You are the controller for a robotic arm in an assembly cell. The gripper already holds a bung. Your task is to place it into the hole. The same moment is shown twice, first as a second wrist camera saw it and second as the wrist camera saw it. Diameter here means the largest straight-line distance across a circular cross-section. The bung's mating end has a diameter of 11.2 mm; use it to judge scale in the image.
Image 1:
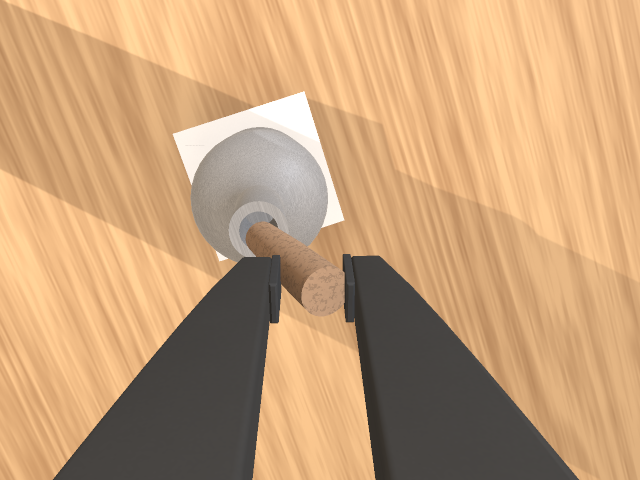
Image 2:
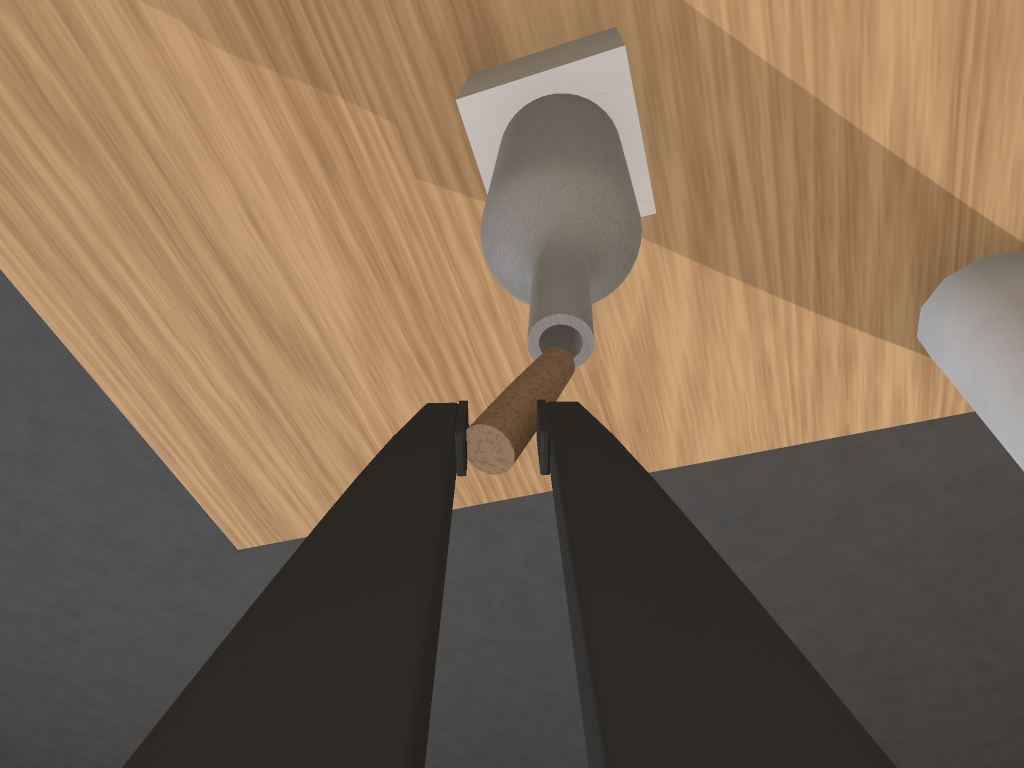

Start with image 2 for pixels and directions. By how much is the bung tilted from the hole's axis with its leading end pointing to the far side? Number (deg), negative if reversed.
+8
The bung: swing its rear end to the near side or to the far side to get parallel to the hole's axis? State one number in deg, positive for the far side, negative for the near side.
+8
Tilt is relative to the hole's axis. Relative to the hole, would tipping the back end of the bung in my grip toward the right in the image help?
Yes
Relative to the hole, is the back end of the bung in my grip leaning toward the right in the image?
No
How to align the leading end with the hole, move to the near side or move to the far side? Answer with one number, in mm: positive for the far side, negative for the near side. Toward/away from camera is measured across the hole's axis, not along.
+0.1
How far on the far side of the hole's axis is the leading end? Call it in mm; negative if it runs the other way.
-0.1
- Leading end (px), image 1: (261, 237)
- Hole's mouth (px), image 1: (258, 230)
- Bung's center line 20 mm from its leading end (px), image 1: (288, 260)
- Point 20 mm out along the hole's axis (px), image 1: (258, 244)
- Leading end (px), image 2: (557, 364)
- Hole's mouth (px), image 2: (560, 343)
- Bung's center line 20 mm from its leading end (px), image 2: (527, 400)
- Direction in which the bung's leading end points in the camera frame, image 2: [0.40, -0.44, 0.80]
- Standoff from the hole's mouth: 9.8 mm
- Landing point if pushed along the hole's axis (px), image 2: (557, 343)
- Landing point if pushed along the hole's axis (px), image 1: (261, 230)
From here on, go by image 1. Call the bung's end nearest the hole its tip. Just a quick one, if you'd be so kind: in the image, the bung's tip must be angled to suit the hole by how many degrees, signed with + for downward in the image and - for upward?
+7°
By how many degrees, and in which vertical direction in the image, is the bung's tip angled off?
7° up
